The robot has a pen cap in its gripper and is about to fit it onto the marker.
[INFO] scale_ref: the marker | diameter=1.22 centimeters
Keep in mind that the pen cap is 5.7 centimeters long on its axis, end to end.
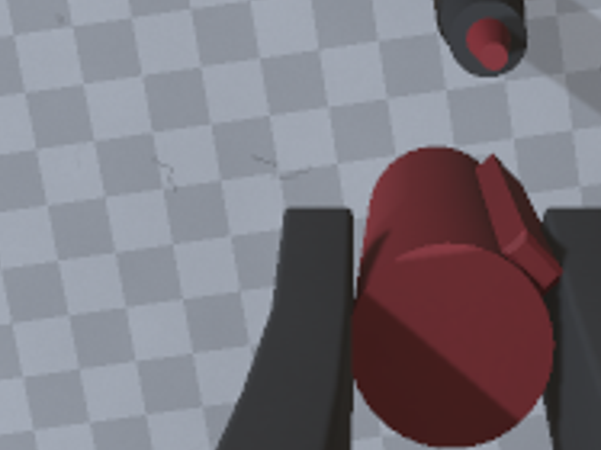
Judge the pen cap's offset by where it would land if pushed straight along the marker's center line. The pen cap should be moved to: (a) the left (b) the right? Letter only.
b
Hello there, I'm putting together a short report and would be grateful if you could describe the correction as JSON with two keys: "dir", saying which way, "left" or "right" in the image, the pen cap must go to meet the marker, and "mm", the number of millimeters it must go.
{"dir": "right", "mm": 11}
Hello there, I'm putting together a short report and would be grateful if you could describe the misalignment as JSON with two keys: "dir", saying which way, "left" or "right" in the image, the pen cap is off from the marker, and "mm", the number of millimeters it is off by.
{"dir": "left", "mm": 11}
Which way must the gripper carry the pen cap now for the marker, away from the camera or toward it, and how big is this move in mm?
Toward the camera, 8 mm.
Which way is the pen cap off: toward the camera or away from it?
Away from the camera, 8 mm.
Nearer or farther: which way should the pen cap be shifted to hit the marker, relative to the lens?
Nearer
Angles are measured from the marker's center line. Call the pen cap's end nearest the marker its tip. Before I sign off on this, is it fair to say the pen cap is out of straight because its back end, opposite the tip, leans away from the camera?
No
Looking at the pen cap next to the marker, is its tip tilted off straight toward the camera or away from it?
Its tip is tilted off away from the camera.
